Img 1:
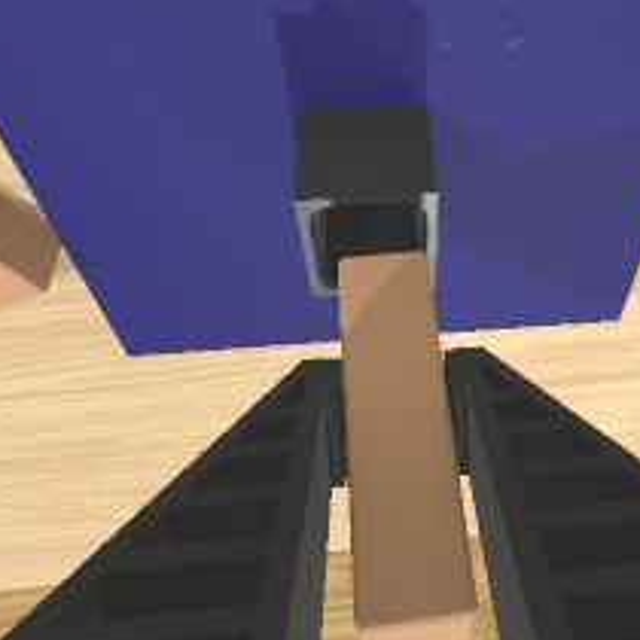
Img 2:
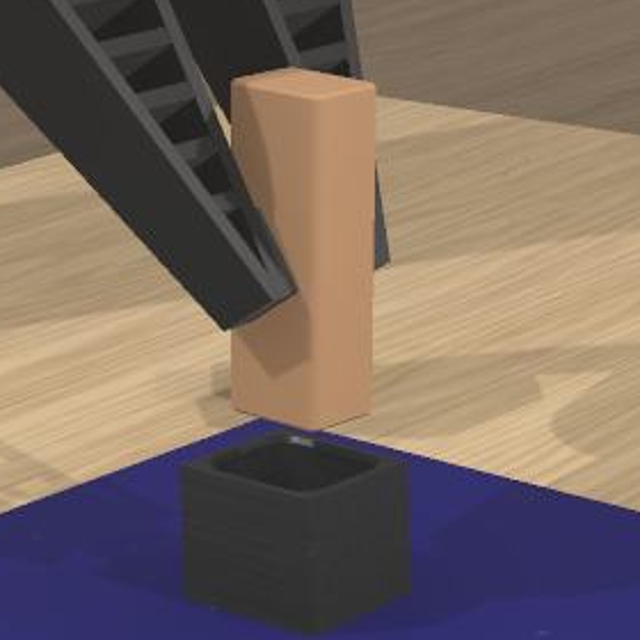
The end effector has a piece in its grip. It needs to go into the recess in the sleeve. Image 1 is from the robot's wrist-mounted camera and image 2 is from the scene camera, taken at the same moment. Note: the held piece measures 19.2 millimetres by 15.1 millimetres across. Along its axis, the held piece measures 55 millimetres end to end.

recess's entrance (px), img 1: (370, 249)
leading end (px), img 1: (384, 284)
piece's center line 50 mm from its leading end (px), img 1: (413, 593)
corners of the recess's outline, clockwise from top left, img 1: (311, 210), (422, 204), (422, 282), (324, 288)
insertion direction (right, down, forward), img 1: [-0.11, -0.75, 0.66]
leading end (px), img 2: (301, 412)
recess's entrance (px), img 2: (293, 462)
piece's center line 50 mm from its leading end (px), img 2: (303, 111)
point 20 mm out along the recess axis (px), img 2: (289, 345)
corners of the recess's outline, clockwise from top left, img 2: (201, 463), (280, 434), (385, 461), (307, 492)
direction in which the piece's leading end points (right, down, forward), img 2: [-0.02, 0.95, 0.30]
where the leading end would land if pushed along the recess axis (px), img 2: (302, 459)
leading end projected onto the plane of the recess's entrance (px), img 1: (382, 248)
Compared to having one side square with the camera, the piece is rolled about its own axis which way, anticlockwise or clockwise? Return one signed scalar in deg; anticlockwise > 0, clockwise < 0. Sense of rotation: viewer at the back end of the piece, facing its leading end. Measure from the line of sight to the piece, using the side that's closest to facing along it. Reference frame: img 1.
-1
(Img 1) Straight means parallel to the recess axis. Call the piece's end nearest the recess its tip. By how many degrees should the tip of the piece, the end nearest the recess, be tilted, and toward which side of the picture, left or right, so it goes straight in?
2° to the right
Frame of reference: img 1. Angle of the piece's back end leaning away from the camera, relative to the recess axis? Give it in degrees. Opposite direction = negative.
+1
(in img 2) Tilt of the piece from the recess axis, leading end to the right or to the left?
left
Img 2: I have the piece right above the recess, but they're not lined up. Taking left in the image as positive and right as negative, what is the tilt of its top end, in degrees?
-2°
